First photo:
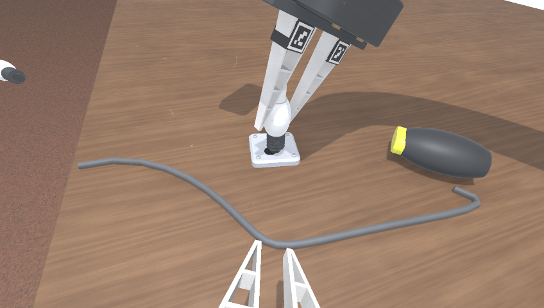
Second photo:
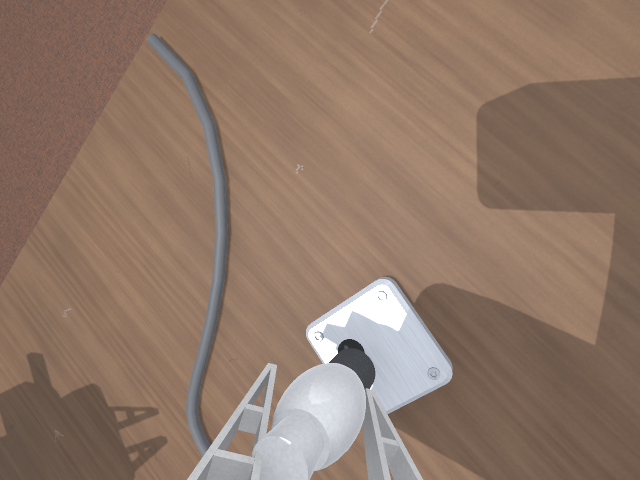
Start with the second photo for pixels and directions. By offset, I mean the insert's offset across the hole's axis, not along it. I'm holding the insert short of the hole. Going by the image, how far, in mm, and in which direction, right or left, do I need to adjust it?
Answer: 3 mm, left
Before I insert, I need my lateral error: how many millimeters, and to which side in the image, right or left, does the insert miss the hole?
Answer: 3 mm, right
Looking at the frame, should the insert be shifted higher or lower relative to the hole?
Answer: Higher
